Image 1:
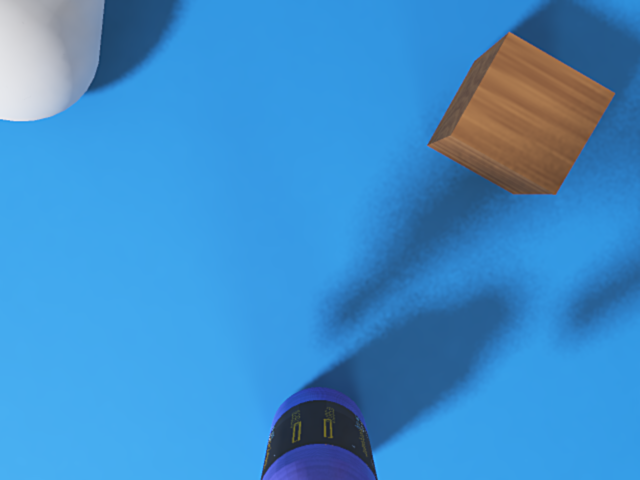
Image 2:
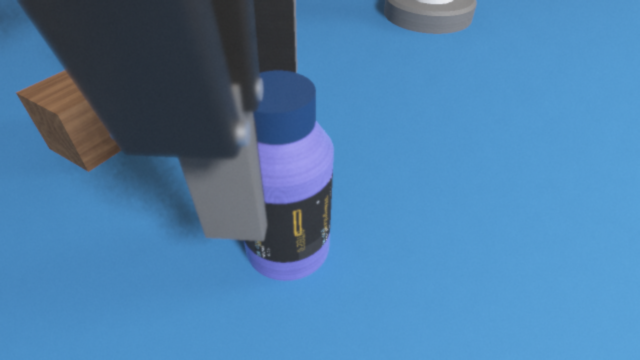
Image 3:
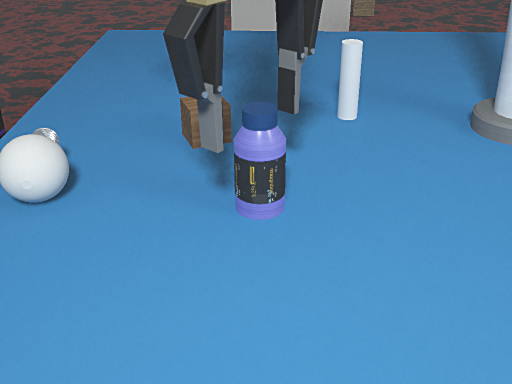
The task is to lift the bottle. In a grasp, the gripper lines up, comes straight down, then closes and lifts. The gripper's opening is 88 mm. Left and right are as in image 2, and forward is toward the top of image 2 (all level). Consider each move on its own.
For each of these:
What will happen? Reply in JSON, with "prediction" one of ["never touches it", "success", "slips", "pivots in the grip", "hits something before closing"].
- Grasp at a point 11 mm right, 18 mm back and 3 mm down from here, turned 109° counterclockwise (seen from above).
{"prediction": "slips"}
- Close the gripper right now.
{"prediction": "success"}
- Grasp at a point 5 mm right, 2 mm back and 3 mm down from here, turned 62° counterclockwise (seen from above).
{"prediction": "success"}
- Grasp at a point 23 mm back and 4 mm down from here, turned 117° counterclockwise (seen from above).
{"prediction": "slips"}
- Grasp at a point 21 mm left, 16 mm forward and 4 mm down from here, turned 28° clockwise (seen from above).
{"prediction": "never touches it"}
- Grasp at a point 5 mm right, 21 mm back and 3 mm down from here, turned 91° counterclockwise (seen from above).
{"prediction": "slips"}
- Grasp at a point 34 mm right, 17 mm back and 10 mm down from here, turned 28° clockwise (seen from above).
{"prediction": "never touches it"}
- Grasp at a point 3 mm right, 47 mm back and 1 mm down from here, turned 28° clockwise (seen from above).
{"prediction": "hits something before closing"}
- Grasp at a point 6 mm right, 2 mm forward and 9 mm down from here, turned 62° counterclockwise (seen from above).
{"prediction": "success"}
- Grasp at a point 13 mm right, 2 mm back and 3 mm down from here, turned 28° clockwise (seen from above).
{"prediction": "success"}
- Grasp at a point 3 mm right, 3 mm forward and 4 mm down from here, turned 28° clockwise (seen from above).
{"prediction": "success"}
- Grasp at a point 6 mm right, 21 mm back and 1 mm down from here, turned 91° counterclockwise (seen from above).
{"prediction": "slips"}
